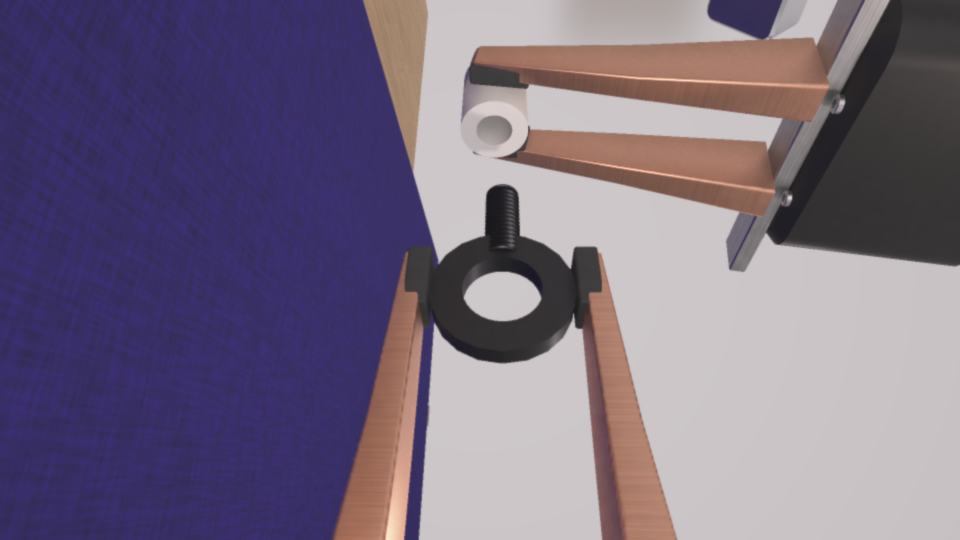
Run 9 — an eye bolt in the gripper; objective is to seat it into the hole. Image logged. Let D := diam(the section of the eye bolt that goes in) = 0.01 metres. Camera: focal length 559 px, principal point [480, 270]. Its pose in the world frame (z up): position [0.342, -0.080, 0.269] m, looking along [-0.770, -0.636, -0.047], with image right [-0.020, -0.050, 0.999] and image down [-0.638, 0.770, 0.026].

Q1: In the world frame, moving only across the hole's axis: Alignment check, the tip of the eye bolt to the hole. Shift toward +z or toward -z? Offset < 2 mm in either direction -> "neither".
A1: -z

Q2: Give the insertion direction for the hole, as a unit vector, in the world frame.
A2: [0.00, -1.00, -0.03]

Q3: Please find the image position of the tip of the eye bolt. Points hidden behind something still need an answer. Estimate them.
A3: [502, 195]

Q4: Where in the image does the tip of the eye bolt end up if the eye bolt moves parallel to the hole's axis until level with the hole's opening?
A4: [502, 150]

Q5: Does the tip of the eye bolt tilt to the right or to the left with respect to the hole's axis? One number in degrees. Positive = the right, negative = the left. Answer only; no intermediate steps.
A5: 0.0

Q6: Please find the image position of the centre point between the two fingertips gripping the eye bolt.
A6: [502, 260]

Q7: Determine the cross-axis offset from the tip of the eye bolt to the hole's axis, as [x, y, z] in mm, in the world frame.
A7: [7.8, 0.1, -2.5]

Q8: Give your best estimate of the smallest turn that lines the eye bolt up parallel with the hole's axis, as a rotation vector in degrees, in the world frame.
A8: [0, 0, 0]

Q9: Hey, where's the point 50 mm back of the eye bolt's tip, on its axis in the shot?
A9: [502, 339]

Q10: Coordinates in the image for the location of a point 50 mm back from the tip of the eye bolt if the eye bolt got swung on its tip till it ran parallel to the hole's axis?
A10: [502, 339]

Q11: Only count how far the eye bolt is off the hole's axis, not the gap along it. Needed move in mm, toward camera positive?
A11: 7.8 mm

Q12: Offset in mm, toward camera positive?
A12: -7.8 mm

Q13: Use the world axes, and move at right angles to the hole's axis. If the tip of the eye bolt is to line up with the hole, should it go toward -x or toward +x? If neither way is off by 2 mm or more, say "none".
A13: +x

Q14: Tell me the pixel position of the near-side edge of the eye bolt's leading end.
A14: [502, 183]

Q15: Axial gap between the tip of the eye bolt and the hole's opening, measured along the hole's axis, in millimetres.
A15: 20.8 mm
